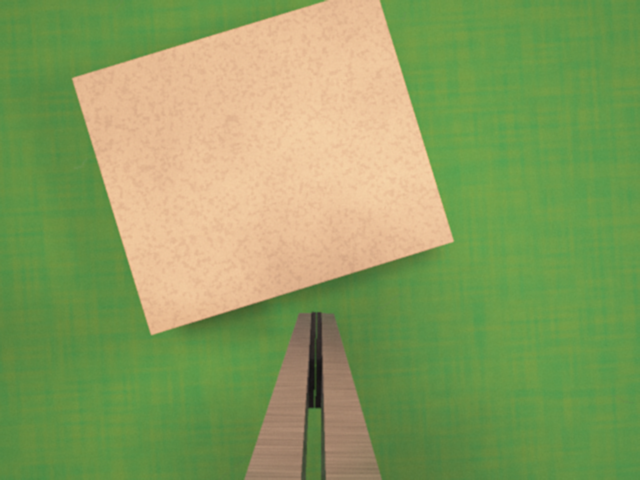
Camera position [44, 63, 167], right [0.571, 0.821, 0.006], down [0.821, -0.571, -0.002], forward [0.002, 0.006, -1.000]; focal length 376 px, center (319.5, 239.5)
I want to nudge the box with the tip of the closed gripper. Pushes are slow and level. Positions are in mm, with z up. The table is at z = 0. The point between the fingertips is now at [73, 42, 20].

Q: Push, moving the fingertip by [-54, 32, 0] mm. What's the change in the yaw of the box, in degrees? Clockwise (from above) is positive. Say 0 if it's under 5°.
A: -12

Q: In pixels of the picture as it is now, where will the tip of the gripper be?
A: [303, 171]

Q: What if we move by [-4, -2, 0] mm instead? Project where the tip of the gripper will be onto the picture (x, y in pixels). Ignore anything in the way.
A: [307, 326]

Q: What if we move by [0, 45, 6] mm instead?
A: [413, 267]

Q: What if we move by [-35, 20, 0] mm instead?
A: [307, 230]

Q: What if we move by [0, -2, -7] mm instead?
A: [311, 331]

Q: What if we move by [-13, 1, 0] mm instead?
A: [299, 304]
